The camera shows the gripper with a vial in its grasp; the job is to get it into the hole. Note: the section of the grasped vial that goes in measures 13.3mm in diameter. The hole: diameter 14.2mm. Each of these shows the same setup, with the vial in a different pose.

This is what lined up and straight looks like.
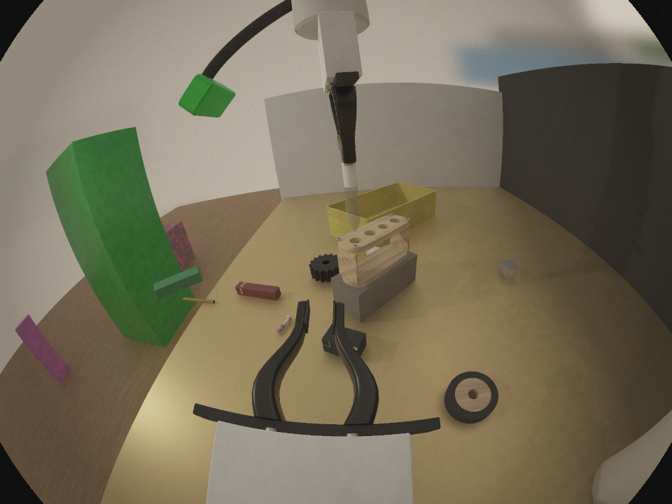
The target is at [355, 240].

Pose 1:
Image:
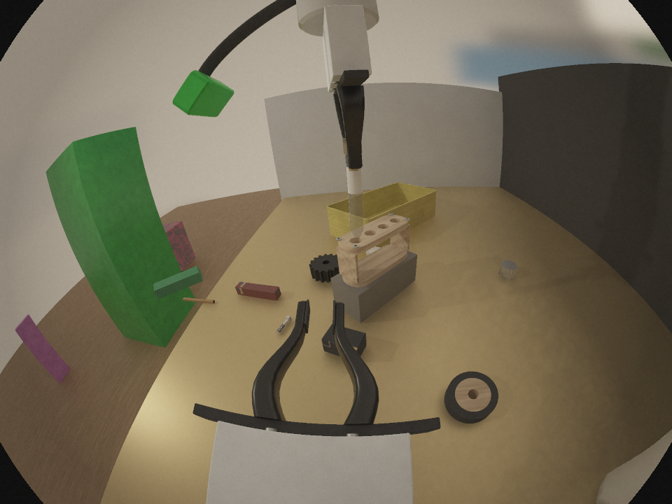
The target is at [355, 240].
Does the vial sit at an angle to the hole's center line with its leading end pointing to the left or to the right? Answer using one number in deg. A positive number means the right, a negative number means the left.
-2
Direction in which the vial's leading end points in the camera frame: [0.08, 0.86, 0.51]
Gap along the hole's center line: 8.6 mm

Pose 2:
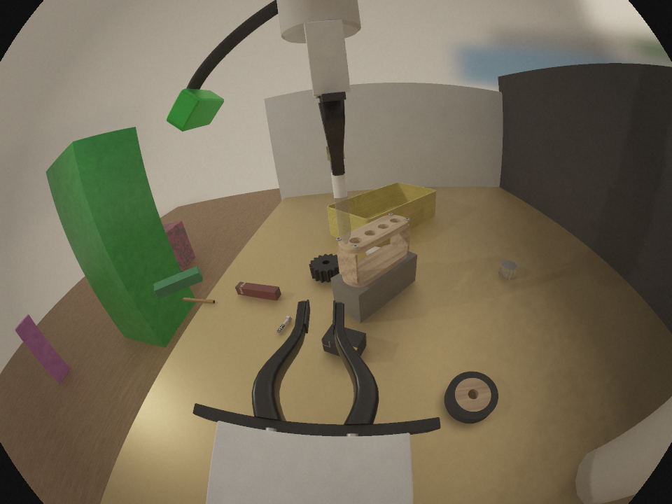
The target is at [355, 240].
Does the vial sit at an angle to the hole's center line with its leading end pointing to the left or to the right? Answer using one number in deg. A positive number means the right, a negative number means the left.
0
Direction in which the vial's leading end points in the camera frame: [0.12, 0.92, 0.38]
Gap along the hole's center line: 2.5 mm

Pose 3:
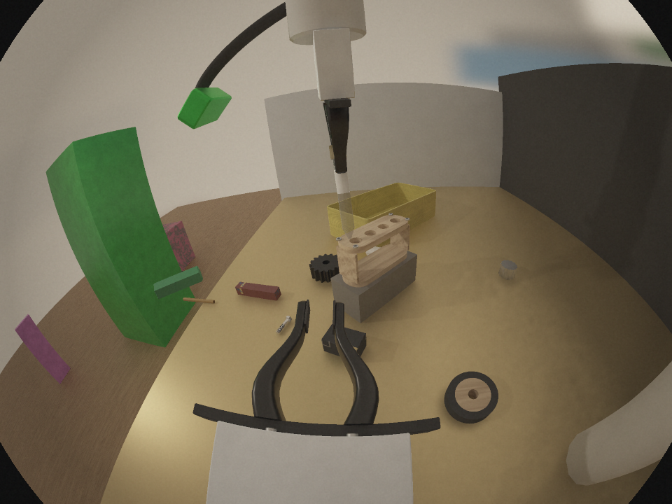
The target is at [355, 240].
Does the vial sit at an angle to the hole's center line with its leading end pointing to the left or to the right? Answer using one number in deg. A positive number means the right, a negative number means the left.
2
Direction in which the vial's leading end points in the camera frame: [0.14, 0.94, 0.31]
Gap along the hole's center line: 2.7 mm

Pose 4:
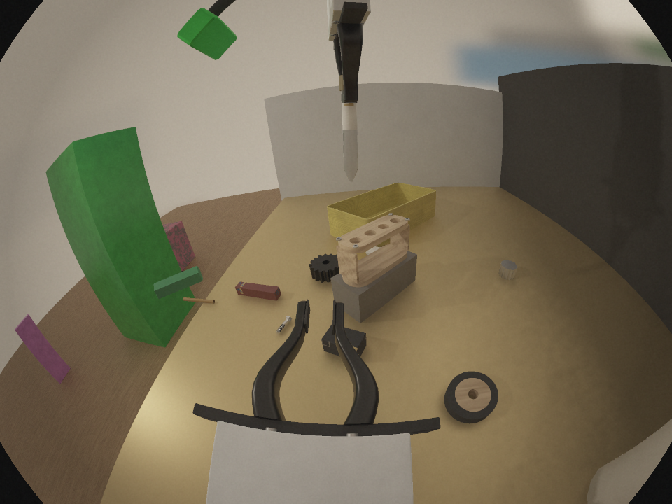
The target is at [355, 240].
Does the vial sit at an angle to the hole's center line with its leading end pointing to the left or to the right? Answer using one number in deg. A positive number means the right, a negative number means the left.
-4
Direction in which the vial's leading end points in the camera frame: [0.04, 0.85, 0.52]
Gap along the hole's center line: 67.7 mm
